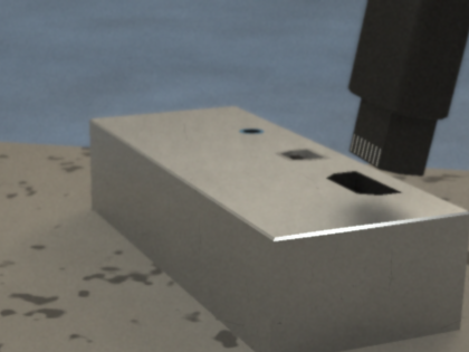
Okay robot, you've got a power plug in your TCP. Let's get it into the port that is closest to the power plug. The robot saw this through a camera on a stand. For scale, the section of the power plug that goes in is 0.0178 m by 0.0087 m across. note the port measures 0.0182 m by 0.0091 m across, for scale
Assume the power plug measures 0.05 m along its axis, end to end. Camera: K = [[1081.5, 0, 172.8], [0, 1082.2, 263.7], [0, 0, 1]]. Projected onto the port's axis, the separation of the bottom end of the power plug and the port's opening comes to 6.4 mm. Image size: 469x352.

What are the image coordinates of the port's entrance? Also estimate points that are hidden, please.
[359, 183]

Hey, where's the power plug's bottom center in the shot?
[381, 162]

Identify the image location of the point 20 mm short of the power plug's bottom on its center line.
[405, 63]

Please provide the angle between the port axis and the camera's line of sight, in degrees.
74°

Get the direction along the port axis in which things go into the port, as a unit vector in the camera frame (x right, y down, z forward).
[0.00, 0.94, 0.35]

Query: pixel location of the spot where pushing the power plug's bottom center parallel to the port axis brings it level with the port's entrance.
[379, 193]

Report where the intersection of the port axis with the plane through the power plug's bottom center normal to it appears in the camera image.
[361, 153]

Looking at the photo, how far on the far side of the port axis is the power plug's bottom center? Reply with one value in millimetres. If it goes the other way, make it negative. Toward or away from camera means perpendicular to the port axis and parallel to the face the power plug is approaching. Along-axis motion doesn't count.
-6

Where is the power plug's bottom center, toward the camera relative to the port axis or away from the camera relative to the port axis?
Toward

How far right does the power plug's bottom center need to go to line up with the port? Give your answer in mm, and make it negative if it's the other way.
-4

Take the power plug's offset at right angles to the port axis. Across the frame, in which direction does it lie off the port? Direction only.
right

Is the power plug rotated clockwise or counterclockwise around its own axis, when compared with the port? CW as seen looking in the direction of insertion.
Clockwise

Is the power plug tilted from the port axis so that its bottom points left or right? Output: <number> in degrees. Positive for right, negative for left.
-9

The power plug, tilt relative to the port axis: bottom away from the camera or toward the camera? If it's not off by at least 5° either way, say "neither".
neither

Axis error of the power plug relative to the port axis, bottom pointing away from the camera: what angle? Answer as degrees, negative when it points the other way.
-2
